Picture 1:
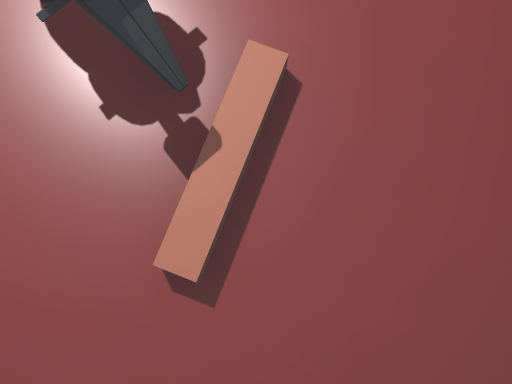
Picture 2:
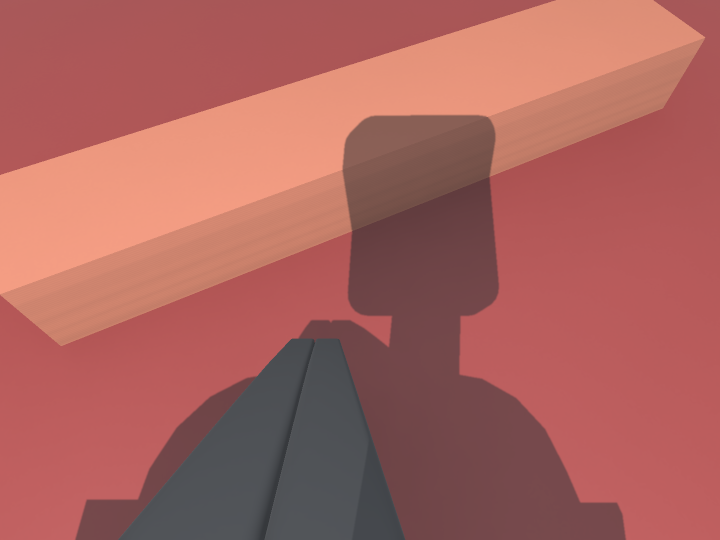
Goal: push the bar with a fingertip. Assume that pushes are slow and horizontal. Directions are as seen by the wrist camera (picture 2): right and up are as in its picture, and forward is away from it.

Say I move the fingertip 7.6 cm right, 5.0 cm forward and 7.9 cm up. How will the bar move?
It slides, and turns counterclockwise by about 10° (seen from above).

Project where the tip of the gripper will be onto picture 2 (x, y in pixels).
(581, 77)

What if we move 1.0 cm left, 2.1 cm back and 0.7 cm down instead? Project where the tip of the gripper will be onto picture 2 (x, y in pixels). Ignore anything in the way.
(247, 439)
